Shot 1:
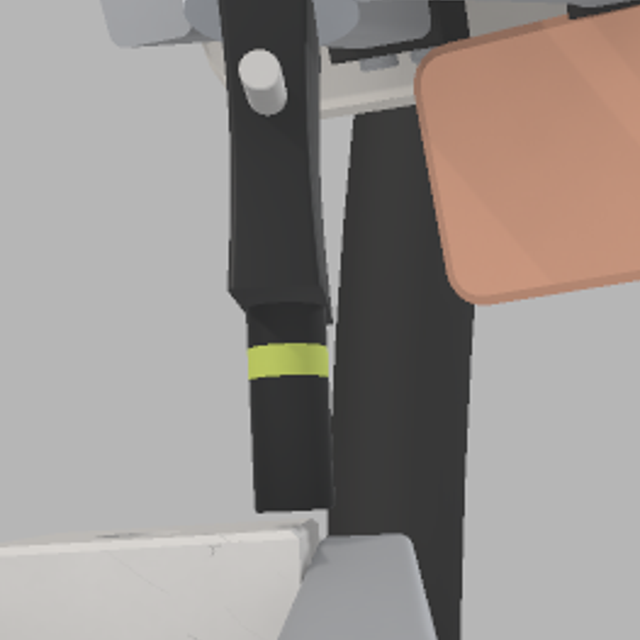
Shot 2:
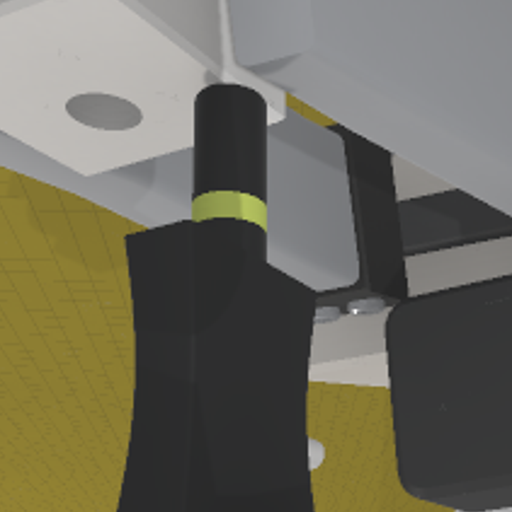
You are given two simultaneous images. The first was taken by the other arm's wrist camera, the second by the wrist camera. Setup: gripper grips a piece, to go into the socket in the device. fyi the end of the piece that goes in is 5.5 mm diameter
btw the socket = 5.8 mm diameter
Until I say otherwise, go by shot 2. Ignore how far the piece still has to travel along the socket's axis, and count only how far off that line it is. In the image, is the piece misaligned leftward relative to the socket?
No
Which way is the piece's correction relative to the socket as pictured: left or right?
Left
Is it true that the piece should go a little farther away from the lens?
Yes
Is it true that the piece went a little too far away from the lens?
No
